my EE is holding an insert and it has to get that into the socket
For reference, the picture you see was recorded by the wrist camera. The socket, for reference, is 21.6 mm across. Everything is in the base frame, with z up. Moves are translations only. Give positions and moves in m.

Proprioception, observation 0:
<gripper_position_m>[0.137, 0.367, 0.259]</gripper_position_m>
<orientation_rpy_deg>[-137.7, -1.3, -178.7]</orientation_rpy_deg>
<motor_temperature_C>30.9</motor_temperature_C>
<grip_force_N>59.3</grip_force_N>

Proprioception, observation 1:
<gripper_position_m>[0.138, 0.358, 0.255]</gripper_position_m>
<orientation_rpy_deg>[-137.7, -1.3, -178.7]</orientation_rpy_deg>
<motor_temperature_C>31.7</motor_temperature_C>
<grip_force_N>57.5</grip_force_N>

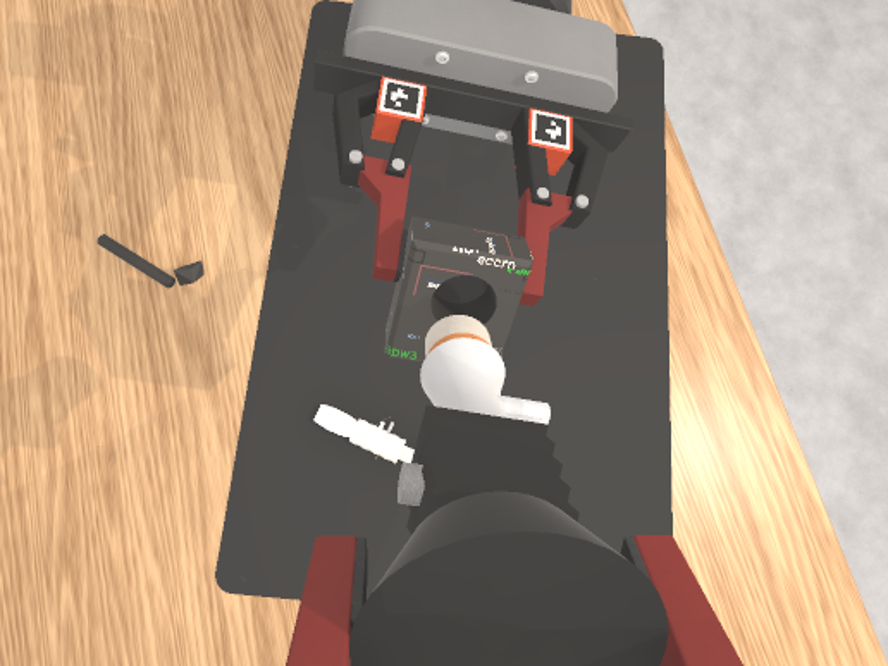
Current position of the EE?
[0.138, 0.358, 0.255]

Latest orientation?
[-137.7, -1.3, -178.7]

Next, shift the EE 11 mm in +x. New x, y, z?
[0.149, 0.358, 0.255]
